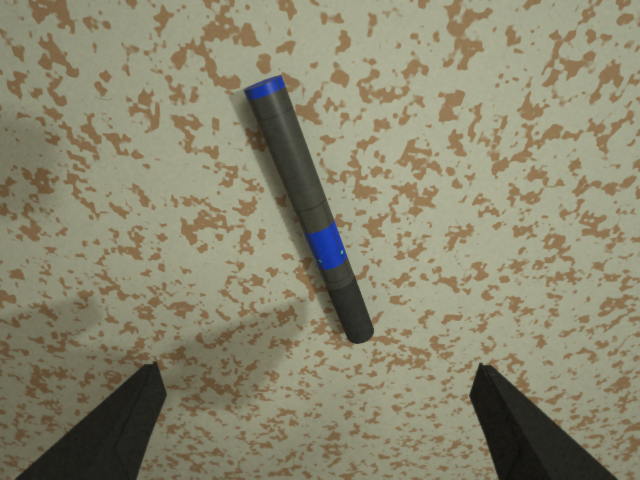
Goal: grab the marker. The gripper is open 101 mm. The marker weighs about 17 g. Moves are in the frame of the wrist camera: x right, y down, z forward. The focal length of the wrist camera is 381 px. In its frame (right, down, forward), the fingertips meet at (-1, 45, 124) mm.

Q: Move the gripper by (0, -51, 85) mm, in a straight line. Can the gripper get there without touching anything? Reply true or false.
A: false

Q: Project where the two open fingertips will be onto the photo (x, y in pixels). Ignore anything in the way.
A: (226, 229) and (411, 230)

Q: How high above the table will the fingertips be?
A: -15 mm

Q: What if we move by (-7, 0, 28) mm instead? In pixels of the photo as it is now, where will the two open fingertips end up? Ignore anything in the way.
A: (173, 351) and (428, 352)

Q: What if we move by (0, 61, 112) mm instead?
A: (237, 411) and (400, 411)
